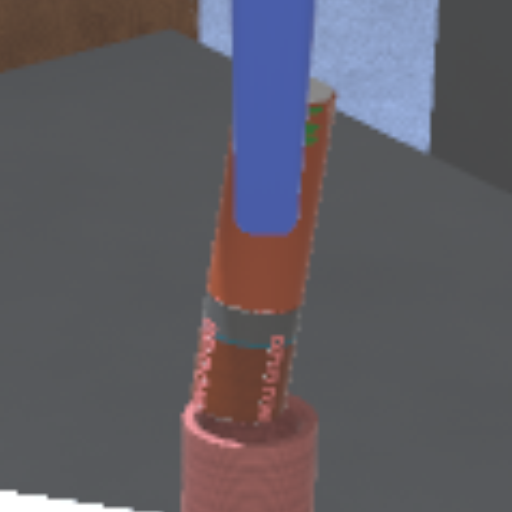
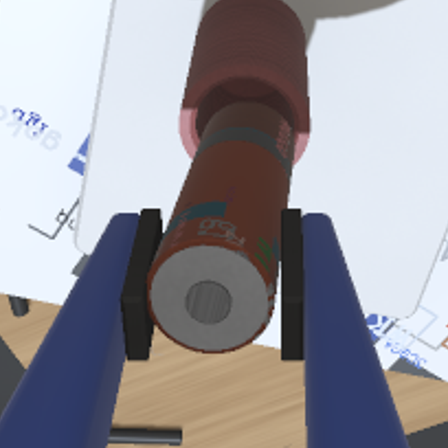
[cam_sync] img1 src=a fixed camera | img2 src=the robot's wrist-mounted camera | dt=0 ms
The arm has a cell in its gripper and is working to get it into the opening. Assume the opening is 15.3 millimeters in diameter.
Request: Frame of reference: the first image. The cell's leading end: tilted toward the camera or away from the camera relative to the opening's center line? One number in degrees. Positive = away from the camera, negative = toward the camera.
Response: -3

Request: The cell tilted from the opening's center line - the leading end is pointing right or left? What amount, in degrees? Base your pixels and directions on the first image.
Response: Left, 7°

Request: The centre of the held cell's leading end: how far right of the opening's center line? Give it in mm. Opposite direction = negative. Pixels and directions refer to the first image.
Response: -2

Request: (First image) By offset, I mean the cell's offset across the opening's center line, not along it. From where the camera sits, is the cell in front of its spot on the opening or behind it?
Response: in front

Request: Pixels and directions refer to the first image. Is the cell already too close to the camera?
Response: Yes
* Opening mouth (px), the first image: [250, 417]
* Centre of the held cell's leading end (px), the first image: [237, 404]
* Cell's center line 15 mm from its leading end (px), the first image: [252, 312]
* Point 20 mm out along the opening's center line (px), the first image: [254, 296]
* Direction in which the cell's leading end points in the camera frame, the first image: [-0.11, 0.86, 0.51]
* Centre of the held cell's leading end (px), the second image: [248, 145]
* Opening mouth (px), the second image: [244, 127]
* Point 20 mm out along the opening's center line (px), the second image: [240, 189]
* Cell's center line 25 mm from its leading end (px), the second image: [232, 209]
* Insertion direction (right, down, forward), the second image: [0.00, -0.54, 0.84]
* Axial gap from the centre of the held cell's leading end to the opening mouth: 2 mm
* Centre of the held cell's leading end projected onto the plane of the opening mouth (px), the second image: [249, 139]
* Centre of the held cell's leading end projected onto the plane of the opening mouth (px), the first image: [237, 418]

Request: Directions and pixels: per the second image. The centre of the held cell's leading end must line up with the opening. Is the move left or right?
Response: Left

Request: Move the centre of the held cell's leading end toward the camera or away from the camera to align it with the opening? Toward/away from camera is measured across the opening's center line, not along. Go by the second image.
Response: Toward

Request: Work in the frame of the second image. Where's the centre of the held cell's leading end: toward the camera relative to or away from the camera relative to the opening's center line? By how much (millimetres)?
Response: Away, 2 mm
